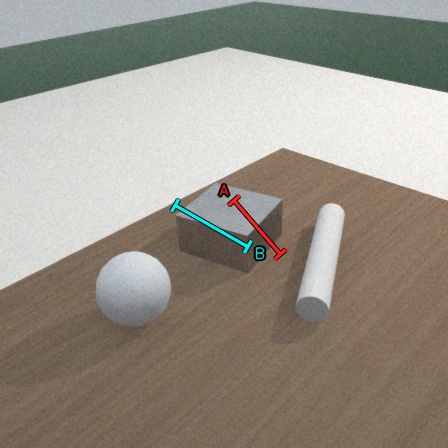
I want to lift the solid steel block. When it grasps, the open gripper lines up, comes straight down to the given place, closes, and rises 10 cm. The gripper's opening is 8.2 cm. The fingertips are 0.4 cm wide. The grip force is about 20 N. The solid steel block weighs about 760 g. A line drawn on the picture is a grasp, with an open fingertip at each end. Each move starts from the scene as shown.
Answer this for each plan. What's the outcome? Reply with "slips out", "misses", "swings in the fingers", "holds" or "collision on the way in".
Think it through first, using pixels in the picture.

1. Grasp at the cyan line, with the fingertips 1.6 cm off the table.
Open fingertips: (175, 205) and (247, 246)
Way in: a finger hits the solid steel block at (251, 227).
Answer: collision on the way in

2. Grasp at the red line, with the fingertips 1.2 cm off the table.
Open fingertips: (233, 200) and (280, 254)
Way in: clear.
The fingers overlap it by 2.0 cm from their tips.
They meet a corner or a slope.
That's too steep for friction to hold.
Answer: slips out
